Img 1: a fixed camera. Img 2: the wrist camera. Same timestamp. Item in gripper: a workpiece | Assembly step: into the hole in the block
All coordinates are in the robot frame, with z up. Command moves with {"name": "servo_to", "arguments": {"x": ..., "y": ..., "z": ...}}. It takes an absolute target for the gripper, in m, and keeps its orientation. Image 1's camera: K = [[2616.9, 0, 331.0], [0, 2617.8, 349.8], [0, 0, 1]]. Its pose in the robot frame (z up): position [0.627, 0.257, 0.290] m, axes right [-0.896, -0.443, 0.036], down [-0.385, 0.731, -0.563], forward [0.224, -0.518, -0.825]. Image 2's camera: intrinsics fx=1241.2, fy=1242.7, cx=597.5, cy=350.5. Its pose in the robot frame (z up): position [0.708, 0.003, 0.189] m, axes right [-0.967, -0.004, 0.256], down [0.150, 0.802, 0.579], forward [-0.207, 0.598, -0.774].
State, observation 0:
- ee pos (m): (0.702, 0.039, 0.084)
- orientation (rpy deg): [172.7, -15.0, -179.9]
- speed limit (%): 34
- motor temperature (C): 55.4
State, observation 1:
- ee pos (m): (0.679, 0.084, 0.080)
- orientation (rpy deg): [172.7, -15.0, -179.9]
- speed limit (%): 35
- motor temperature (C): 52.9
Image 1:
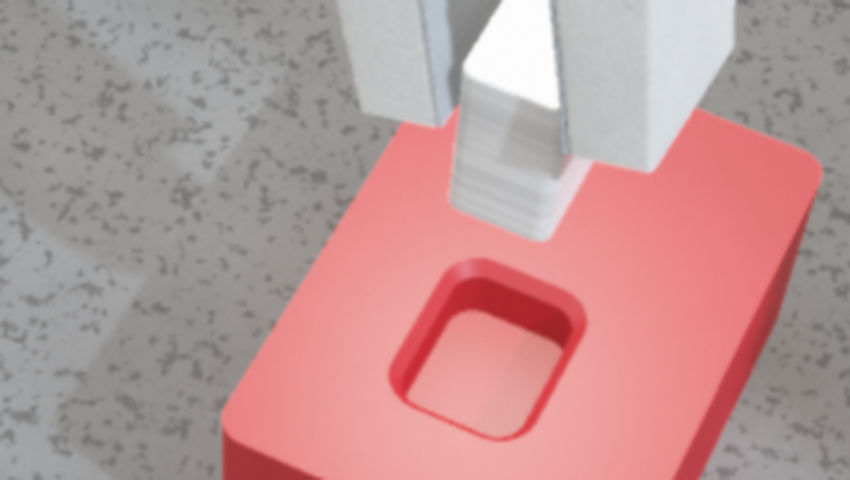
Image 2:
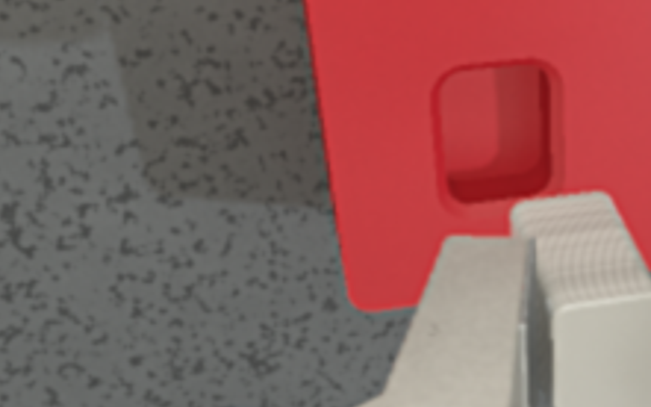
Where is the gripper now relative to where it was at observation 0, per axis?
(-0.023, 0.045, -0.004)
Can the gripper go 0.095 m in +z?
{"name": "servo_to", "arguments": {"x": 0.679, "y": 0.084, "z": 0.175}}
